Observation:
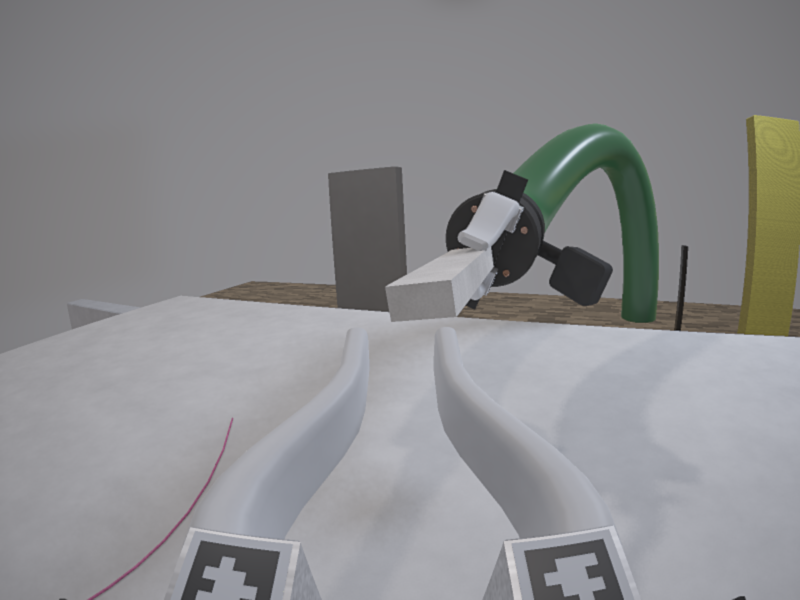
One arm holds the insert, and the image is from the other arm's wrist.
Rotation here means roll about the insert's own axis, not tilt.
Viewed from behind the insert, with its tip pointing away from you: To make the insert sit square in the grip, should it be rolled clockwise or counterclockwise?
counterclockwise
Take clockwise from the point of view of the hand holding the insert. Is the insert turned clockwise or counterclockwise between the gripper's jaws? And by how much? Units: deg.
clockwise, 30 degrees
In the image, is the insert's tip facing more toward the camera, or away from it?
toward
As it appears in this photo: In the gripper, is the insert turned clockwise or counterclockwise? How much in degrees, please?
counterclockwise, 30 degrees
